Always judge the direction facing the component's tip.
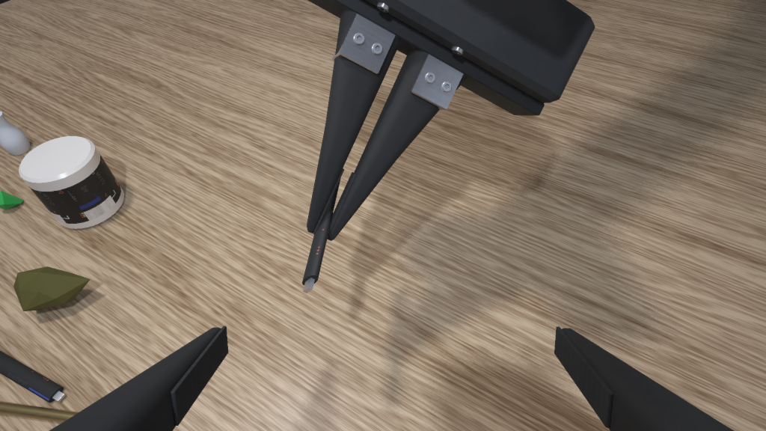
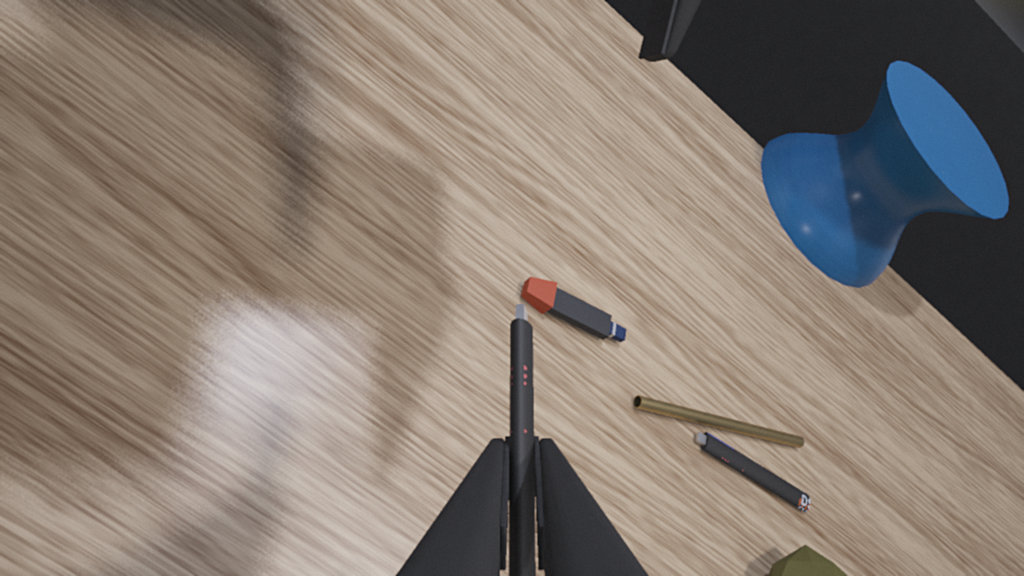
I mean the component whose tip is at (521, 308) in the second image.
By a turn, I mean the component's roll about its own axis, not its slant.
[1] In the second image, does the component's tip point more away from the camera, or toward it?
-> away
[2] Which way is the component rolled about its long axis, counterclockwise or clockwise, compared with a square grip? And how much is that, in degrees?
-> clockwise, 10 degrees
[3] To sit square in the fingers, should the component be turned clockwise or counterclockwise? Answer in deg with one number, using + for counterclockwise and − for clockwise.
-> 10
